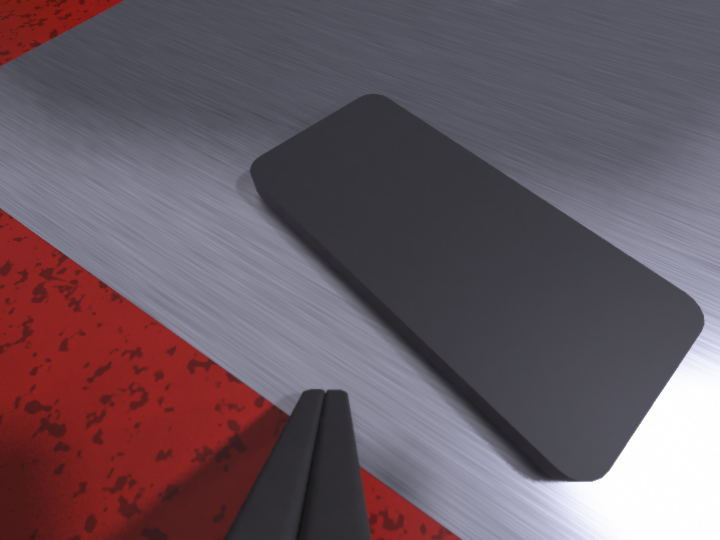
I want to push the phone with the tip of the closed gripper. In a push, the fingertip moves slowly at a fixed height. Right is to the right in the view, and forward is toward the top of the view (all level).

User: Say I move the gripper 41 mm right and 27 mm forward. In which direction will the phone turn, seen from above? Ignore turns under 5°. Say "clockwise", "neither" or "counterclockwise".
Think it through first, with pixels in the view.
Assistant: The push goes from [325, 396] to [466, 301].
In the view, it goes mostly right.
The center of mass is at [446, 238].
The push's line passes below the center of mass.
Pushing right, below the center of mass, turns it counterclockwise.
Answer: counterclockwise

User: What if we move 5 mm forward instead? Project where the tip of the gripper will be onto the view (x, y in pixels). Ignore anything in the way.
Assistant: [326, 376]

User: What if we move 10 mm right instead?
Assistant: [365, 396]
